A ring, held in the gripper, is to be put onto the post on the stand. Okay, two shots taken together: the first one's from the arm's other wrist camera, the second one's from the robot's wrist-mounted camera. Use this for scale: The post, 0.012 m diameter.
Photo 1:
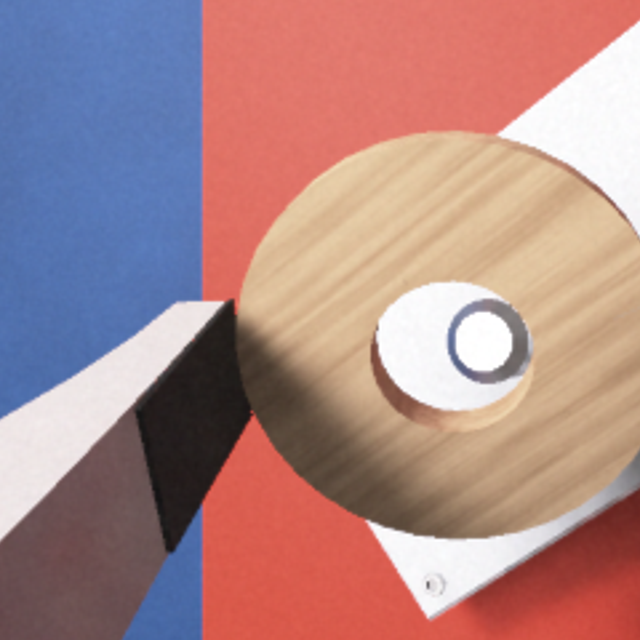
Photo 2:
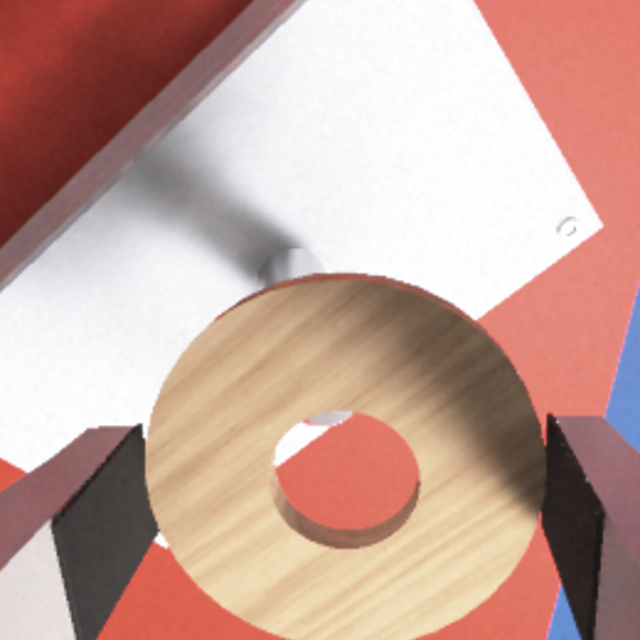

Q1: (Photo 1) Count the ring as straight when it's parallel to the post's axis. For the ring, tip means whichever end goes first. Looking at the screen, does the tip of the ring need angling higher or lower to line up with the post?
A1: Lower

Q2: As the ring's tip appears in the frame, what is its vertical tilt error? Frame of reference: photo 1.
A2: Tip tilted up

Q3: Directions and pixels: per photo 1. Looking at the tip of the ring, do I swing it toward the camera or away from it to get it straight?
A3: Toward
